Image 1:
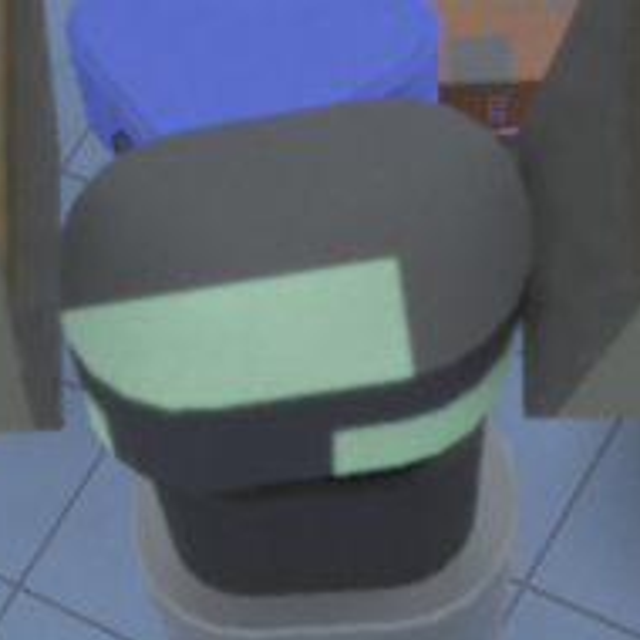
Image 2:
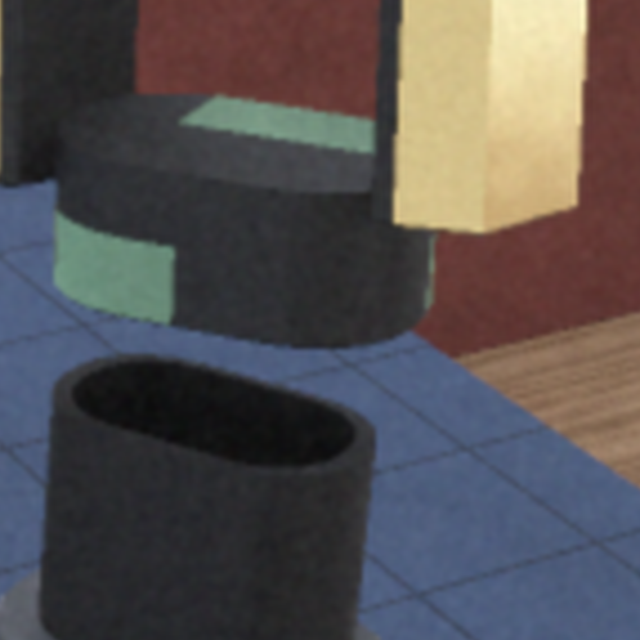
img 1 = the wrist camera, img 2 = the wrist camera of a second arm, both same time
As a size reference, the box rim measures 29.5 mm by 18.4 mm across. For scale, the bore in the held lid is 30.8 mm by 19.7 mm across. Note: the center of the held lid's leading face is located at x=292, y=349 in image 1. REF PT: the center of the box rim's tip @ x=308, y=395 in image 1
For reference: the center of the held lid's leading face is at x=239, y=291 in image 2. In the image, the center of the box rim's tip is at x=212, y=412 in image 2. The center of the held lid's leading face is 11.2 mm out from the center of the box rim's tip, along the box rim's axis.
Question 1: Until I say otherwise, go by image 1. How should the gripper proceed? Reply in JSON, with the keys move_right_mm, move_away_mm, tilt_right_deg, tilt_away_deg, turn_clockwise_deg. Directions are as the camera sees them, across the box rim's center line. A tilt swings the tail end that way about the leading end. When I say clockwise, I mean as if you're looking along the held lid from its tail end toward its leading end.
{"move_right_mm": 0.9, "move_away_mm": 1.7, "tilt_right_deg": -2, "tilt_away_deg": 0, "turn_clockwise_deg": 6}
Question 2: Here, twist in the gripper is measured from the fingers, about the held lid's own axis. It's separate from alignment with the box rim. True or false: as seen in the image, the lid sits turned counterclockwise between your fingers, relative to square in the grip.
True
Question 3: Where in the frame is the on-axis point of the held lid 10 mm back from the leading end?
x=289, y=280
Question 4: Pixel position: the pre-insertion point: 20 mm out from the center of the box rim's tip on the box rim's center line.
x=294, y=266
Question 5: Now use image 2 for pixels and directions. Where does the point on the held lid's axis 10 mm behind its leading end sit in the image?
x=244, y=183
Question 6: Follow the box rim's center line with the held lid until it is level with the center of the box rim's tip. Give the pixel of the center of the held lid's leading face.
x=229, y=407
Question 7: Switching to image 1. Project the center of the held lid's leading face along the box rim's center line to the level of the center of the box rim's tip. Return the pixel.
x=300, y=415
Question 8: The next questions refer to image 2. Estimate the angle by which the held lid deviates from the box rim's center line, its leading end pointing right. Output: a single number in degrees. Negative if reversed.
2
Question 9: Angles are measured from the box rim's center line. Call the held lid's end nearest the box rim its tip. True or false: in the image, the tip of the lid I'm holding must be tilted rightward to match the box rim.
False
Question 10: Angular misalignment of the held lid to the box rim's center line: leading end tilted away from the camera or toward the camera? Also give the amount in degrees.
toward, 1°
